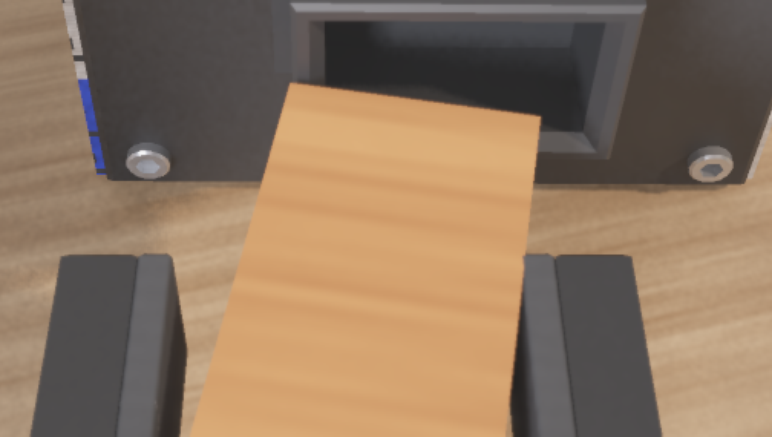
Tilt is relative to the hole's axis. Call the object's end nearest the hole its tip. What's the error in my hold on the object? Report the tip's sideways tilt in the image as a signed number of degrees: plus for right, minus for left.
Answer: 10°
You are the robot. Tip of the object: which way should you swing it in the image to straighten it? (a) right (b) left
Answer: b
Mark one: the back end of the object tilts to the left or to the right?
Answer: left
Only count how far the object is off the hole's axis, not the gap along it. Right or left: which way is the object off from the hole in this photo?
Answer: It's off to the left.
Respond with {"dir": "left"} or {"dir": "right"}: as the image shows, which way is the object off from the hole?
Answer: {"dir": "left"}
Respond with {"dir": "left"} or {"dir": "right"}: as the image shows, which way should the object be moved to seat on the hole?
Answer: {"dir": "right"}
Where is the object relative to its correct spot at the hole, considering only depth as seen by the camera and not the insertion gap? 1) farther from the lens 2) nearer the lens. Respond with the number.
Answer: 1
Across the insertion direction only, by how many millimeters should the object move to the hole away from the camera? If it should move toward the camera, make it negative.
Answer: -3 mm
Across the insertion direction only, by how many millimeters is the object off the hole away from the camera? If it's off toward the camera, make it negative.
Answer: +3 mm
